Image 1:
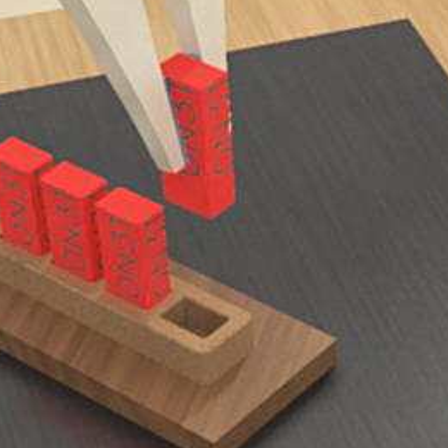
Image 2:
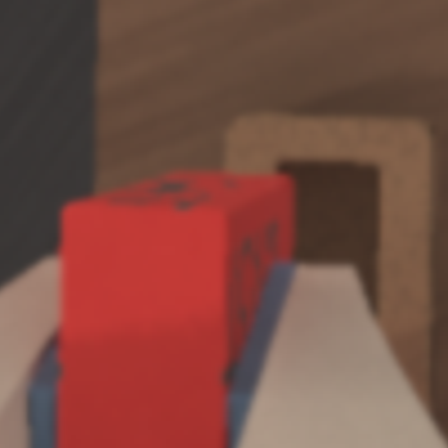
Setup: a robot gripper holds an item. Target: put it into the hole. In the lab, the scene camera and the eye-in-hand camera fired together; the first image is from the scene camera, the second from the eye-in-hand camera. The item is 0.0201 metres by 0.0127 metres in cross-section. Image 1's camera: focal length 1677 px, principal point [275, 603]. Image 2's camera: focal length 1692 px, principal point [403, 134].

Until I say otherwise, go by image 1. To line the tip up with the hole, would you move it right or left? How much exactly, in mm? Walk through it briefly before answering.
Tip at [199, 199], hole at [194, 316]
Gap along the axis ≈ 44.1 mm
Pushed straight in, it lands at [208, 308]
Its miss has a component of 14.8 px right
Scale that way ≈ 2.92 px/mm
Offset = 14.8 / 2.92 = 5.1 mm
=> left, 5.1 mm
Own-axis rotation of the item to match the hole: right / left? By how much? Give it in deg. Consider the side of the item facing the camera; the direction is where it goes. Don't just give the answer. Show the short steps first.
Across its tip, its midline runs from [176, 189] to [223, 210]
Matched to the hole, that would run from [176, 189] to [223, 210]
So it's rolled about 0°
=> 0°
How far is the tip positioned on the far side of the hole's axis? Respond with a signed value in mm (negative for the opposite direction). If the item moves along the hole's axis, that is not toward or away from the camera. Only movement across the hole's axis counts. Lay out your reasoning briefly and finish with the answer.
Tip at [199, 199], hole at [194, 316]
Gap along the axis ≈ 44.1 mm
Pushed straight in, it lands at [208, 308]
Its miss has a component of 7.1 px away from the camera
Scale that way ≈ 1.83 px/mm
Offset = 7.1 / 1.83 = 3.9 mm
=> 3.9
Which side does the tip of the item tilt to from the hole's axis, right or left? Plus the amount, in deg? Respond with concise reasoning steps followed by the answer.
Tip at [199, 199]
30 mm back along its center line: [193, 118]
If it were straight, that would be at [193, 118]
The difference has a component of 0.0 px left
At about 3.22 px/mm, that's 0.0 / 3.22 = 0.0 mm
Its tail end leans asin(0.0 / 30) = 0° that way
=> 0°
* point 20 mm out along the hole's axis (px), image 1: [189, 269]
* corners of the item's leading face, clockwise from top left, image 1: [163, 198], [189, 180], [236, 201], [210, 220]
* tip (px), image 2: [230, 271]
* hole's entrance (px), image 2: [327, 242]
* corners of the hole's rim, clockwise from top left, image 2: [277, 160], [381, 163], [377, 324], [273, 321]
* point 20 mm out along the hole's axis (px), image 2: [313, 258]
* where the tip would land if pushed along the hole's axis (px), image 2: [278, 233]
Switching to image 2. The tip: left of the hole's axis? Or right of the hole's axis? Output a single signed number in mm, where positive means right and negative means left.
-6.3
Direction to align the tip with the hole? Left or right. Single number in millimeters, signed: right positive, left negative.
6.3
